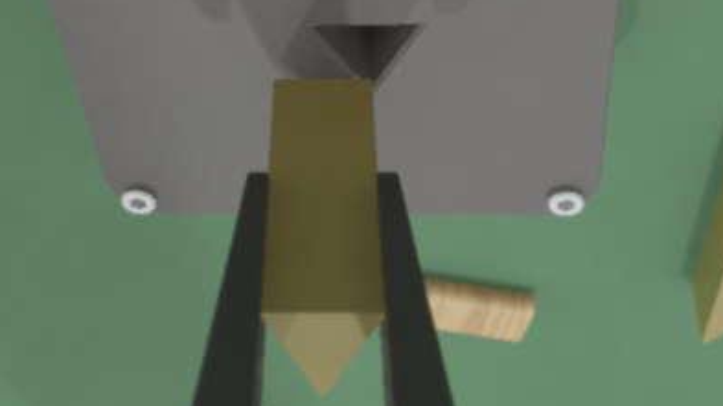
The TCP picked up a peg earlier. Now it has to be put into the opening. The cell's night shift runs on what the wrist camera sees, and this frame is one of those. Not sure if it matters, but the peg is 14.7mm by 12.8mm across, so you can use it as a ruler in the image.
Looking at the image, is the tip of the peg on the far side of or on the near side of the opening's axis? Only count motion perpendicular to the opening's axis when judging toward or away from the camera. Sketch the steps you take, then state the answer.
Tip at (322, 103), opening at (366, 50)
Gap along the axis ≈ 3.7 mm
Pushed straight in, it lands at (324, 85)
Its miss has a component of 38.7 px to the far side
Scale that way ≈ 4.57 px/mm
Offset = 38.7 / 4.57 = 8.5 mm
Answer: far side
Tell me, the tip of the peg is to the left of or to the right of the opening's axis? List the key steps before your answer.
Tip at (322, 103), opening at (366, 50)
Gap along the axis ≈ 3.7 mm
Pushed straight in, it lands at (324, 85)
Its miss has a component of 38.7 px left
Scale that way ≈ 6.61 px/mm
Offset = 38.7 / 6.61 = 5.9 mm
Answer: left
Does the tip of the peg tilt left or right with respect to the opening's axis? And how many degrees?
left, 3°
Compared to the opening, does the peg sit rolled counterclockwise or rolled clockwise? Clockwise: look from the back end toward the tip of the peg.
clockwise
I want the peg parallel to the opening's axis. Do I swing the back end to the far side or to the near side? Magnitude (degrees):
far side, 17°
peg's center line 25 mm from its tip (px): (322, 197)
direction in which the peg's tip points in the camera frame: [0.00, -0.48, 0.87]
